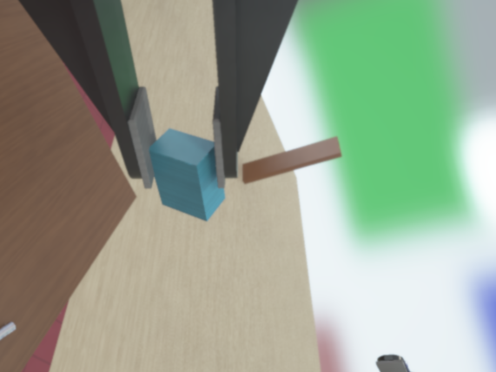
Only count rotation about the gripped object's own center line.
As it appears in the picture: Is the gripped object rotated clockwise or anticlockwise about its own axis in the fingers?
clockwise
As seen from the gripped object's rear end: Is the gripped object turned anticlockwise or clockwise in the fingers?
clockwise
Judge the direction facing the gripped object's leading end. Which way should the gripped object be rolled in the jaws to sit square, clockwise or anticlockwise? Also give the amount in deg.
28.2° clockwise
